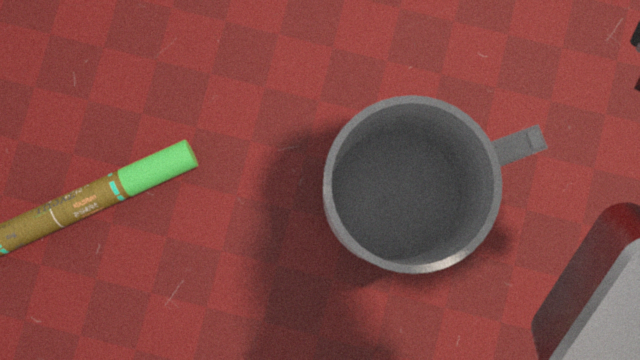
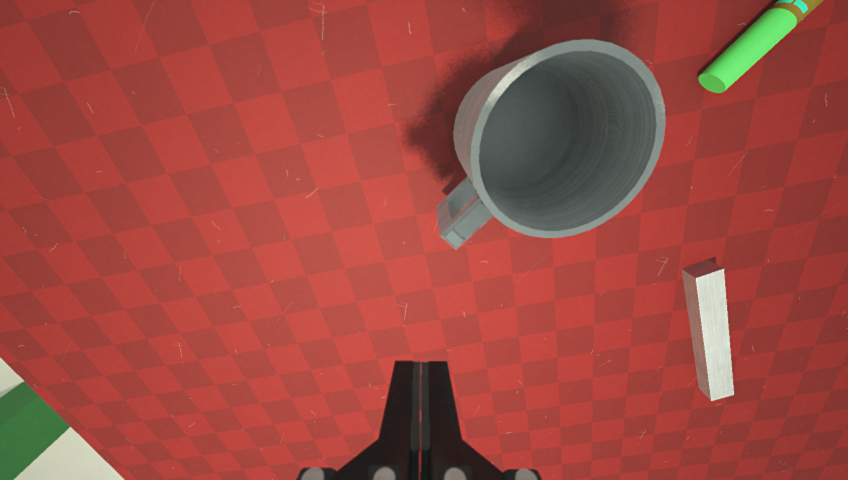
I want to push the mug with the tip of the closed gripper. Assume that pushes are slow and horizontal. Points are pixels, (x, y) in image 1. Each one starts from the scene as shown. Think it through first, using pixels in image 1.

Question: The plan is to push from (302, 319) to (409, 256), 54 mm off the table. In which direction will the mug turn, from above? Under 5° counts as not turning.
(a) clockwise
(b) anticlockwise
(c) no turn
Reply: Center of mass: (410, 187)
Looking along the push, its line passes 28 mm right of the center of mass.
Pushing on the right turns it counterclockwise.
Answer: b

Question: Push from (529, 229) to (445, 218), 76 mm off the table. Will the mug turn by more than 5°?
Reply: Center of mass: (410, 187)
Looking along the push, its line passes 16 mm left of the center of mass.
Pushing on the left turns it clockwise.
Answer: Yes.

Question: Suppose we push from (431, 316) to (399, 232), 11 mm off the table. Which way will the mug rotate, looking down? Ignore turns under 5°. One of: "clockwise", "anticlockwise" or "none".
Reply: Center of mass: (410, 187)
Looking along the push, its line passes 11 mm left of the center of mass.
Pushing on the left turns it clockwise.
Answer: clockwise
